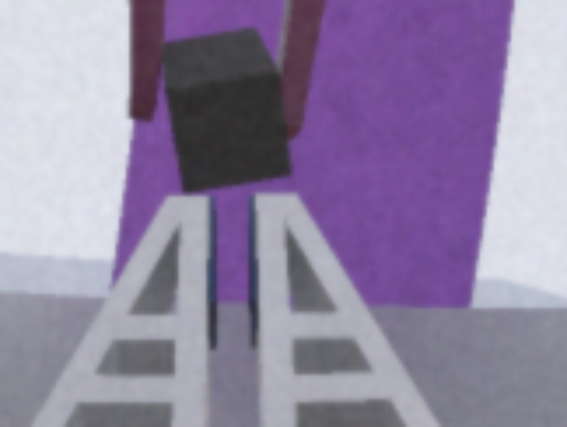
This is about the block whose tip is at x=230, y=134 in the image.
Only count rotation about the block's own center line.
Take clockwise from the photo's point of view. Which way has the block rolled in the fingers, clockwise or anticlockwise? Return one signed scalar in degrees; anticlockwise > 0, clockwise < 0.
18
